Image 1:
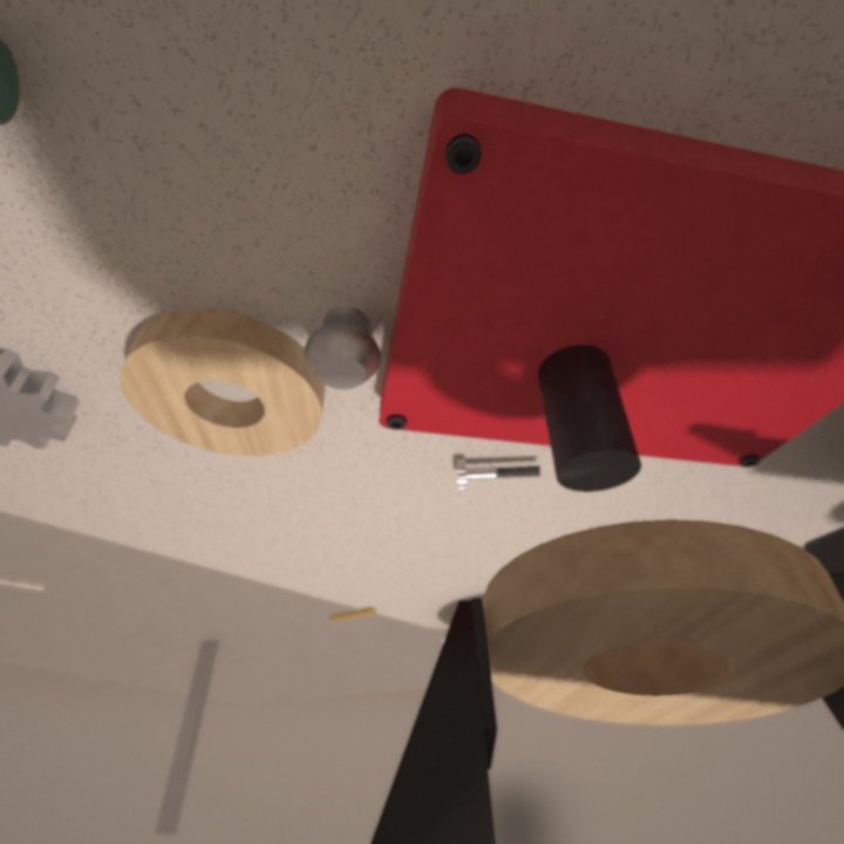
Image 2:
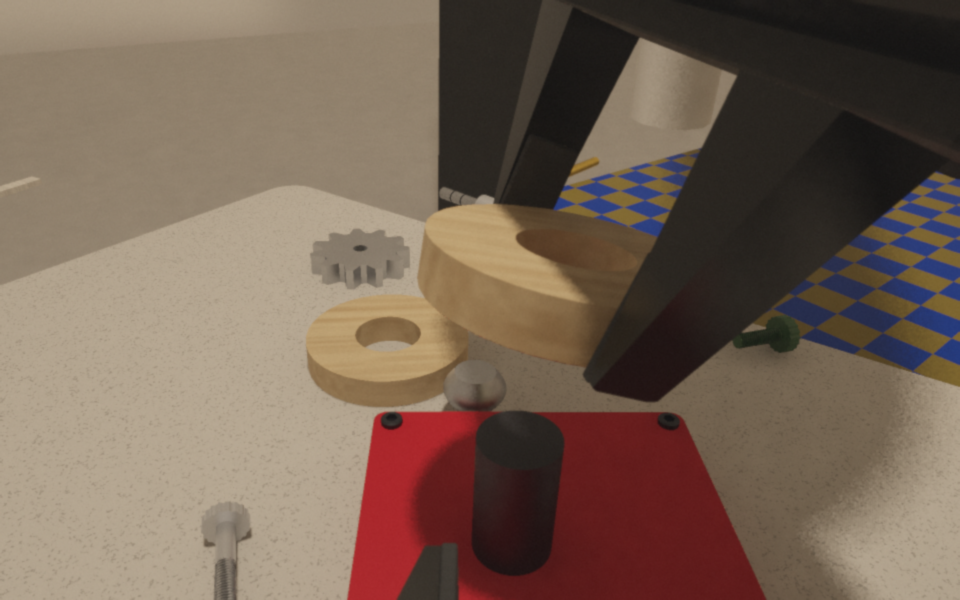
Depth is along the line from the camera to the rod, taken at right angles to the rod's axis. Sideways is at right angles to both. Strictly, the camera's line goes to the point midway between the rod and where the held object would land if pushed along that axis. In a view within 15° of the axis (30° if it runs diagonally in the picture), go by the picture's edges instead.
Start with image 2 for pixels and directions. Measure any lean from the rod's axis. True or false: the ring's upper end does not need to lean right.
true

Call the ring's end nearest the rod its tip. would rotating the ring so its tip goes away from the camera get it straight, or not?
yes

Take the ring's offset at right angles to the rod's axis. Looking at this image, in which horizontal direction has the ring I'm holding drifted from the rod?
To the right.

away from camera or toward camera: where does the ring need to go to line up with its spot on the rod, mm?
toward camera, 3.4 mm

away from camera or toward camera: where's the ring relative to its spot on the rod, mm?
away from camera, 3.4 mm

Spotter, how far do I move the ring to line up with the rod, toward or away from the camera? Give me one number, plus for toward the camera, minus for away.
+3.4 mm
